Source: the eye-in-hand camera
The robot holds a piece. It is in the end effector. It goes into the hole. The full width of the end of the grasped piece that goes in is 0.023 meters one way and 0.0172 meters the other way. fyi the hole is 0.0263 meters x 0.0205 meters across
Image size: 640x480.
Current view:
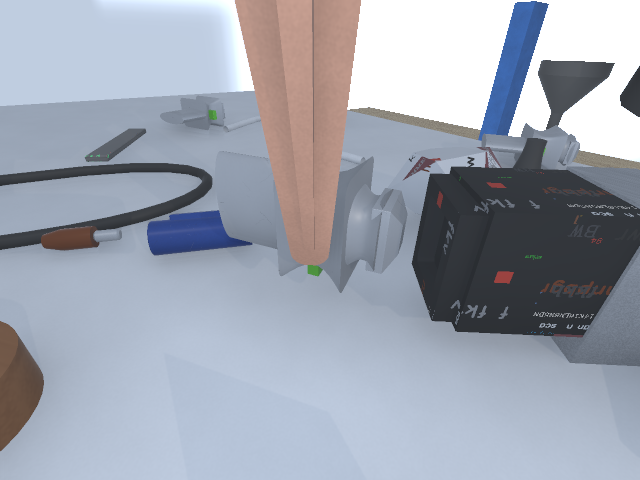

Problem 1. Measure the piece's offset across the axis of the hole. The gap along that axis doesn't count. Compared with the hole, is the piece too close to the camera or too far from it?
Too far
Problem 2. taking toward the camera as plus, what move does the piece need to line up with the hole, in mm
+1.8 mm
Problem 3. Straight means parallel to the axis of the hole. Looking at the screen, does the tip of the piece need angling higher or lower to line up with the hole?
Higher
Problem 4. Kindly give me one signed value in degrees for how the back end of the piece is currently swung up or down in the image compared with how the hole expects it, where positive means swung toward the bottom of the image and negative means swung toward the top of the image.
-10°
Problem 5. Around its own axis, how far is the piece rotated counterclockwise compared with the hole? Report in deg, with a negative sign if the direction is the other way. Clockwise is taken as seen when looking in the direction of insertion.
-1
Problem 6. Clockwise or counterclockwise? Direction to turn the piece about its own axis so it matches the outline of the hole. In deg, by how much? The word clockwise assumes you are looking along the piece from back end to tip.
counterclockwise, 1°
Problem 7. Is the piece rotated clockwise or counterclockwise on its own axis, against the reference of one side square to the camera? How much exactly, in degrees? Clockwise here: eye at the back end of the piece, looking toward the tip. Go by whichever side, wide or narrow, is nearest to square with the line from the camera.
clockwise, 30°
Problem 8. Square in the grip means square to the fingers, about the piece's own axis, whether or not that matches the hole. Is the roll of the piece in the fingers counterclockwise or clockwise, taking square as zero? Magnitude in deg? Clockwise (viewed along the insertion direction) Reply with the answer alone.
counterclockwise, 15°
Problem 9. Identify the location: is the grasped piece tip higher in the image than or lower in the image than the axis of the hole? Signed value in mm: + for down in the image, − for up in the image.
-2.9
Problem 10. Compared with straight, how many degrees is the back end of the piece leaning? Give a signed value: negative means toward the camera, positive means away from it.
+17°
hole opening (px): (430, 244)
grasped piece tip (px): (402, 234)
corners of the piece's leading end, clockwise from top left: (407, 213), (402, 242), (397, 255), (403, 225)
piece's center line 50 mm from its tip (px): (269, 206)
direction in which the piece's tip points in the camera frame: [0.92, 0.22, -0.31]
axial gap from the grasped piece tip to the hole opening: 8.7 mm
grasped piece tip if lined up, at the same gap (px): (403, 243)
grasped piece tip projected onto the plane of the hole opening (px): (429, 235)
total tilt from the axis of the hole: 20°
